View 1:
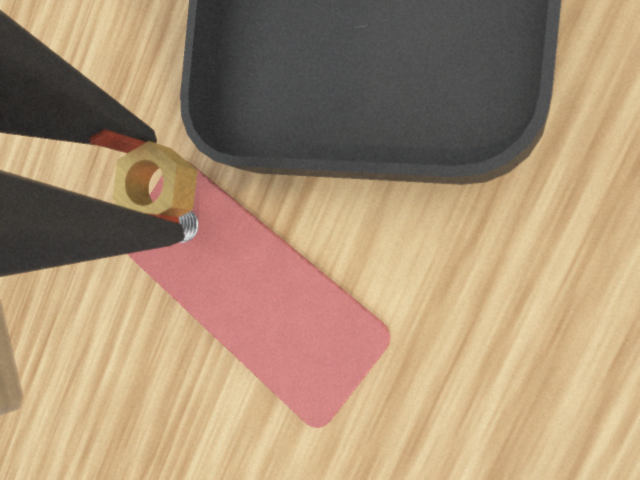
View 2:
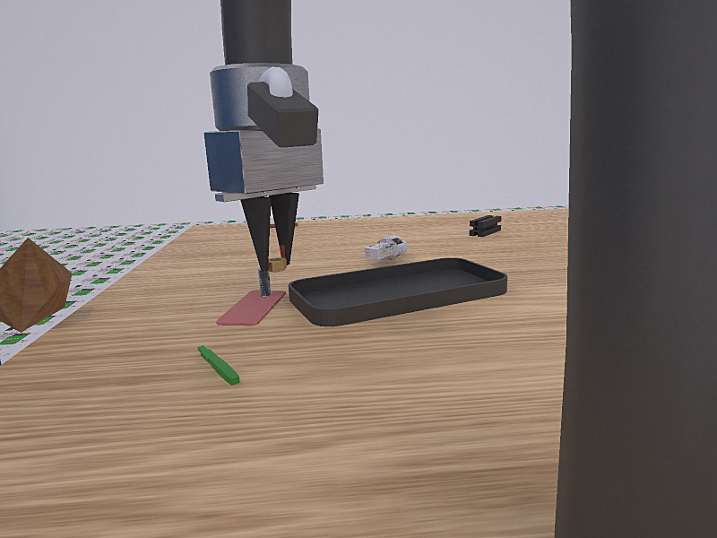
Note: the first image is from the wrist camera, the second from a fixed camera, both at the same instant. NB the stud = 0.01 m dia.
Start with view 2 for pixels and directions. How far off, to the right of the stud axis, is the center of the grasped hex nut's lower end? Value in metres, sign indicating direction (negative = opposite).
0.011
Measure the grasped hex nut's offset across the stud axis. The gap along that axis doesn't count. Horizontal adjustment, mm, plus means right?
-11 mm
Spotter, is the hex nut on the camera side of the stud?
Yes
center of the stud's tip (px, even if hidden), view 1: [126, 219]
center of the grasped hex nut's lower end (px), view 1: [167, 187]
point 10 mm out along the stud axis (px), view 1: [96, 216]
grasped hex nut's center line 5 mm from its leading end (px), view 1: [153, 184]
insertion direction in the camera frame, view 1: [0.35, 0.03, 0.94]
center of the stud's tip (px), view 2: [263, 268]
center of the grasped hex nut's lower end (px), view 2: [276, 269]
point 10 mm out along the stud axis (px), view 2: [262, 257]
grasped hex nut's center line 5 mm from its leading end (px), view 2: [275, 263]
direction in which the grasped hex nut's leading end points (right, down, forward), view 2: [0.03, 0.96, 0.27]
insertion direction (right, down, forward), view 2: [0.03, 0.96, 0.27]
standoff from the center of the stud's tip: 0.000 m
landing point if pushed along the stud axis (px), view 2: [276, 269]
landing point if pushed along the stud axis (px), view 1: [167, 187]
